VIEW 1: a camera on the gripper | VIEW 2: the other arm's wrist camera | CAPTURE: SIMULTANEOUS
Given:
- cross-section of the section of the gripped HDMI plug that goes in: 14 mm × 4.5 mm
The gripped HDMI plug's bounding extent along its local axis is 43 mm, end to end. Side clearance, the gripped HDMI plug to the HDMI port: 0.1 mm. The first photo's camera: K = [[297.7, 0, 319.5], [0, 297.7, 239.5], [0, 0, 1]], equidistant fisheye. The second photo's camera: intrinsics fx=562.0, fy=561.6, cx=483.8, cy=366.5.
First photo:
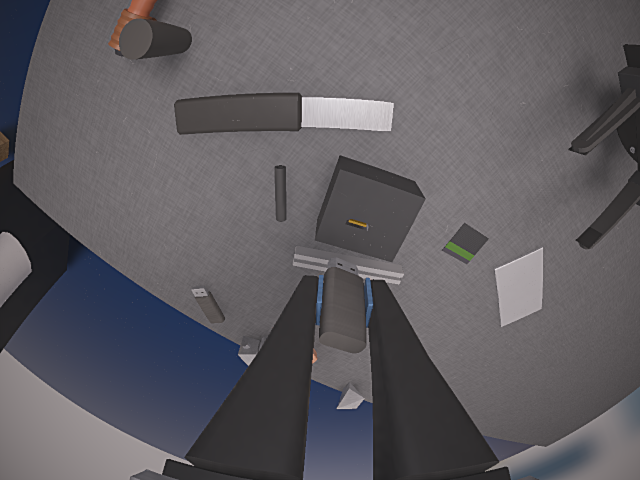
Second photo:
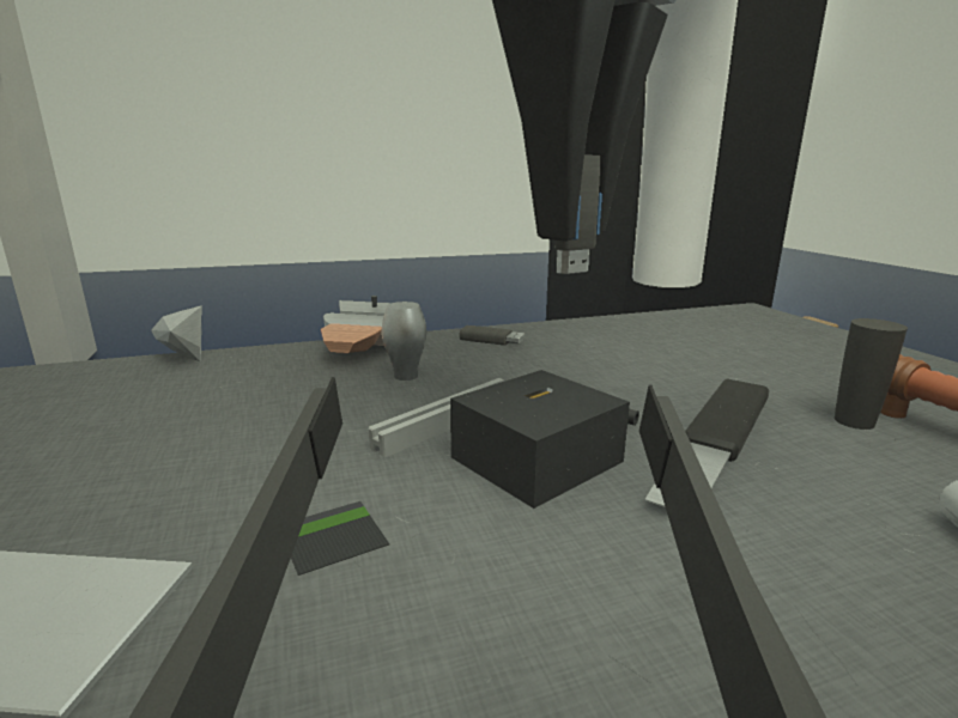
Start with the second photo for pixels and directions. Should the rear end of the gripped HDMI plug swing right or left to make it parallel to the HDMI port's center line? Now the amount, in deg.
Right, 1 degree
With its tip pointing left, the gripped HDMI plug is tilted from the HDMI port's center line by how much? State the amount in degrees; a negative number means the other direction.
-1
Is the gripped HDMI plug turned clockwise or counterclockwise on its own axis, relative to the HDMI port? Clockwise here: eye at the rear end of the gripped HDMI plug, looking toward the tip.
Clockwise
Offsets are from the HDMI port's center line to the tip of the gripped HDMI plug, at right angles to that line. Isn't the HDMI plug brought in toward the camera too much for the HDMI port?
No
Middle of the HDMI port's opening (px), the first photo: [357, 224]
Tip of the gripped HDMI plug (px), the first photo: [344, 264]
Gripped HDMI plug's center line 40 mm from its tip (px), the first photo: [343, 336]
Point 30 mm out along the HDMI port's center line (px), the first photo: [360, 253]
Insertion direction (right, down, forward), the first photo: [0.05, -0.55, 0.84]
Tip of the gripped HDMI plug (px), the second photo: [573, 272]
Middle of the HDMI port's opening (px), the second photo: [539, 393]
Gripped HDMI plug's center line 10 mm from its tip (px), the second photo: [575, 246]
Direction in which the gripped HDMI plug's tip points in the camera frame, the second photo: [0.00, 0.95, 0.31]
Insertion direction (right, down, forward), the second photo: [-0.01, 0.94, 0.34]
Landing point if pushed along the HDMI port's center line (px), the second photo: [566, 389]
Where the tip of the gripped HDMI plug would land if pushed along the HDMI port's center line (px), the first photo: [342, 212]
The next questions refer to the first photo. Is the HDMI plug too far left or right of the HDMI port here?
left
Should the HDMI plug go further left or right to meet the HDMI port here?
right
